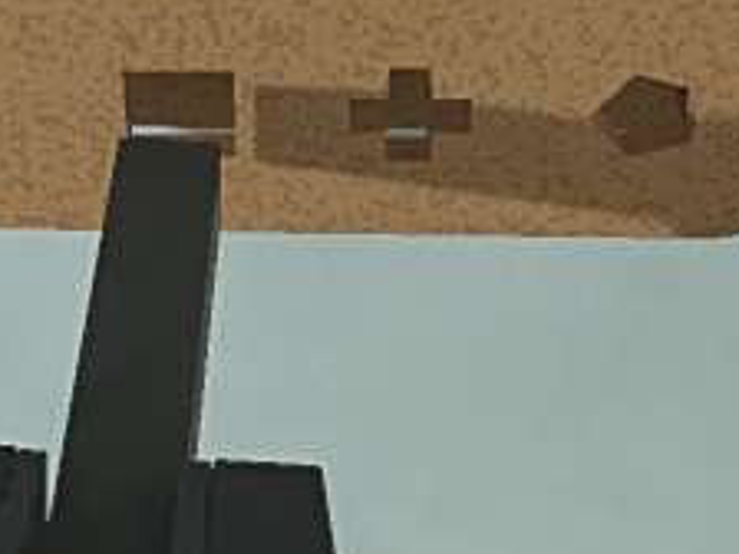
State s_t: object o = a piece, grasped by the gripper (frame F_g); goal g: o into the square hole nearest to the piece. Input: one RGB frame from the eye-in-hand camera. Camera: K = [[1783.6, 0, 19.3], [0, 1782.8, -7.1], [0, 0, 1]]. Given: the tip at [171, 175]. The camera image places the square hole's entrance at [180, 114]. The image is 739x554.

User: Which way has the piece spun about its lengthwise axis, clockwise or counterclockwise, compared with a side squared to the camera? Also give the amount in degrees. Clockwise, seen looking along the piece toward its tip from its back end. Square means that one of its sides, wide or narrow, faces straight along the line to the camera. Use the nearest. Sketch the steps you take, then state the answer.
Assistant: Across its tip, its midline runs from [126, 173] to [216, 178]
Square to the camera, that would run from [126, 169] to [216, 182]
So it's rolled about 7° counterclockwise
Answer: 7 degrees counterclockwise

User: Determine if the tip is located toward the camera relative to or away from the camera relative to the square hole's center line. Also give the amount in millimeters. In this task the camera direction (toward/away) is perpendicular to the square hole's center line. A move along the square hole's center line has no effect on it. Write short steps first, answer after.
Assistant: Tip at [171, 175], square hole at [180, 114]
Gap along the axis ≈ 11.5 mm
Pushed straight in, it lands at [177, 107]
Its miss has a component of 7.1 px toward the camera
Scale that way ≈ 7.18 px/mm
Offset = 7.1 / 7.18 = 1.0 mm
Answer: 1.0 mm toward

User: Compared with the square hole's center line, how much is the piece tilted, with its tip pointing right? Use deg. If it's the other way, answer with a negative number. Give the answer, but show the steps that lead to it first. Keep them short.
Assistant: Tip at [171, 175]
30 mm back along its center line: [140, 392]
If it were straight, that would be at [152, 393]
The difference has a component of 12.1 px left
At about 11.16 px/mm, that's 12.1 / 11.16 = 1.1 mm
Its back end leans asin(1.1 / 30) = 2° that way, so its tip points right
Answer: 2
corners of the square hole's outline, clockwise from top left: [122, 71], [233, 71], [236, 157], [129, 156]
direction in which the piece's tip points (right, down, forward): [0.16, -0.57, 0.81]
